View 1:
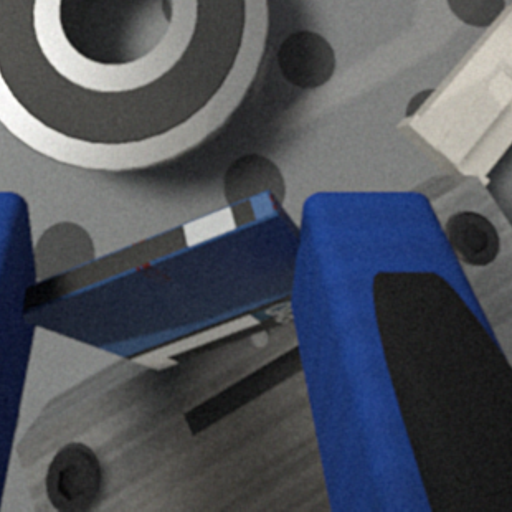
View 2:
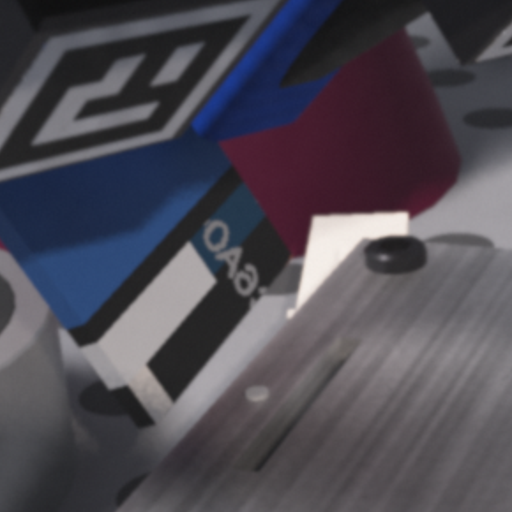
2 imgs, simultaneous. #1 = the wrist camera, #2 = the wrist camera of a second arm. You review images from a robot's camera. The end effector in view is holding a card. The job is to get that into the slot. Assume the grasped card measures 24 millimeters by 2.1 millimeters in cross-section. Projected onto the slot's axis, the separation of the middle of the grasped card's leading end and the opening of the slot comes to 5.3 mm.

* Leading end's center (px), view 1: (248, 326)
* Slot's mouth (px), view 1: (276, 371)
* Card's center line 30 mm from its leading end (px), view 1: (149, 260)
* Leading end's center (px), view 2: (221, 339)
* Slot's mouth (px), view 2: (301, 399)
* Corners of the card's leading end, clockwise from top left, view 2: (277, 263), (294, 257), (157, 425), (139, 430)
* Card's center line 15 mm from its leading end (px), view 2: (121, 195)
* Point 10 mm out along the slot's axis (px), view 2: (291, 292)
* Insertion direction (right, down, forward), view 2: [0.02, 0.92, 0.40]
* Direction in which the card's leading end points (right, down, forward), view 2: [0.47, 0.80, 0.37]
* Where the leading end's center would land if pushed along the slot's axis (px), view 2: (227, 394)
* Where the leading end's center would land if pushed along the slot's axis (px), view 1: (246, 316)
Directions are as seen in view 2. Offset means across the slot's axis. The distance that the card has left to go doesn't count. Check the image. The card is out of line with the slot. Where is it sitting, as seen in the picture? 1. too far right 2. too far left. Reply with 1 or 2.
2
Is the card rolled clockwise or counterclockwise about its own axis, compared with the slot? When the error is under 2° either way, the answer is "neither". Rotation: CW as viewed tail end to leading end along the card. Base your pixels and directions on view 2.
Clockwise
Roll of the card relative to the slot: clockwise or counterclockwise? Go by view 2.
Clockwise
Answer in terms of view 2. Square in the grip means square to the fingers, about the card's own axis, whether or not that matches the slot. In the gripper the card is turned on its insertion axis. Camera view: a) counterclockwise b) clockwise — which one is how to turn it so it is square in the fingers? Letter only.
b
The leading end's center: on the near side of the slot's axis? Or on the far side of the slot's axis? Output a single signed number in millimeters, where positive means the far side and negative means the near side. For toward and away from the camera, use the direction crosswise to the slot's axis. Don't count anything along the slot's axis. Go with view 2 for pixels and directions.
2.4
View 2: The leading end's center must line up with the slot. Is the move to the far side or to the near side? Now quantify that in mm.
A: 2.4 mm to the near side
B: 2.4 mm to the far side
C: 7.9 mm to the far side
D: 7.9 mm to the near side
A
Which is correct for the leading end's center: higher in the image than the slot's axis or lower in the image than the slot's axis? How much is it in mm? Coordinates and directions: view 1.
Higher, 5.7 mm
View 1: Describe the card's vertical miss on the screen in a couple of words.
Too far up
